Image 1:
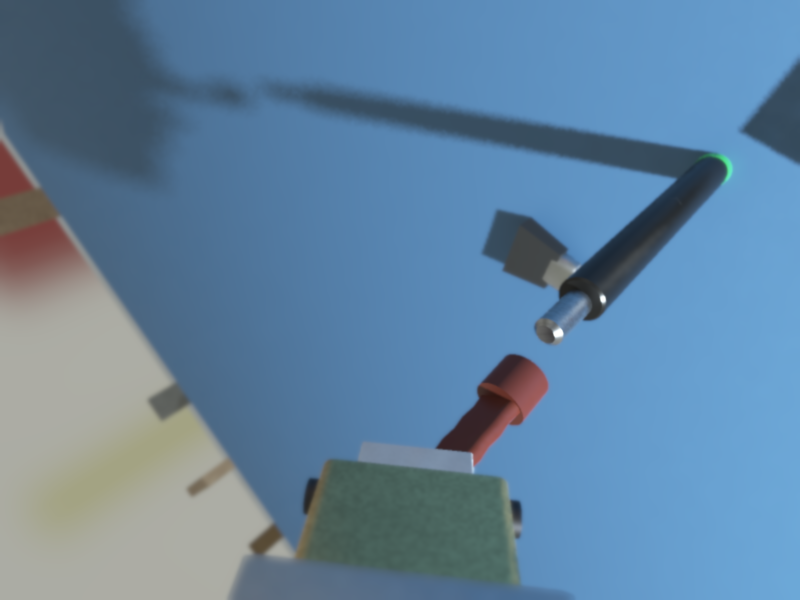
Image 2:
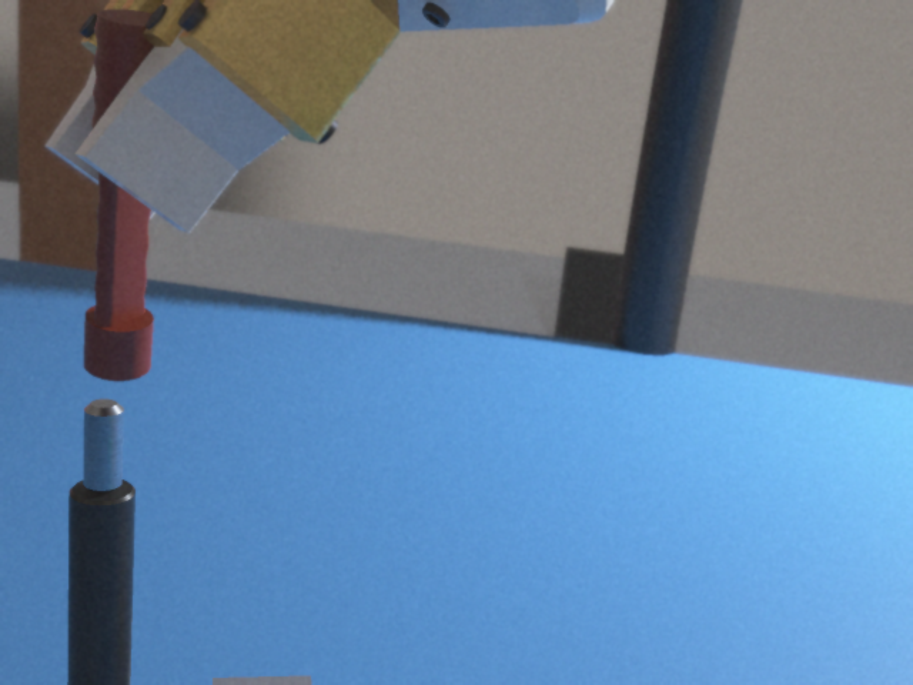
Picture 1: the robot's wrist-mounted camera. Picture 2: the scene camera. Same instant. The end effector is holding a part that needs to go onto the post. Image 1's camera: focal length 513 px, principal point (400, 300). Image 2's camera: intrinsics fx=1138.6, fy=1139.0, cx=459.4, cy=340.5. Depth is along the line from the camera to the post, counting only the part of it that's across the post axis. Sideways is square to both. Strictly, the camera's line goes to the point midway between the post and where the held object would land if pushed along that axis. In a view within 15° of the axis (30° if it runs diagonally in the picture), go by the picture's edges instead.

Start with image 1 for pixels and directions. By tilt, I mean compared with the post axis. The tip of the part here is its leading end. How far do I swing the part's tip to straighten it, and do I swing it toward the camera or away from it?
10°, away from the camera
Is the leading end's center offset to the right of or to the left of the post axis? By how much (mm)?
Right, 2.9 mm
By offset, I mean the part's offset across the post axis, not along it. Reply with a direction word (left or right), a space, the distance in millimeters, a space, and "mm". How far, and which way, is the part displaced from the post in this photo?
right 2.9 mm
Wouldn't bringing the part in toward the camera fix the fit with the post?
Yes
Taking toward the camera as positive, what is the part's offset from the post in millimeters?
-4.3 mm
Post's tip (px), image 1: (545, 334)
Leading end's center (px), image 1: (525, 374)
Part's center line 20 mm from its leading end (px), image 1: (470, 437)
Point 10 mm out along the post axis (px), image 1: (522, 357)
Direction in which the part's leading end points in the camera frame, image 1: [0.67, -0.57, 0.48]
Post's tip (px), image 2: (104, 403)
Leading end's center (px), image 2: (117, 366)
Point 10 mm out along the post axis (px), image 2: (104, 351)
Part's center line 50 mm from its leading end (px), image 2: (129, 93)
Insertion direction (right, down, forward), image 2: [-0.11, 0.95, 0.29]
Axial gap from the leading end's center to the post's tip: 8.9 mm
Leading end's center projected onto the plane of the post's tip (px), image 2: (116, 412)
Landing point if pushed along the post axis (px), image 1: (545, 353)
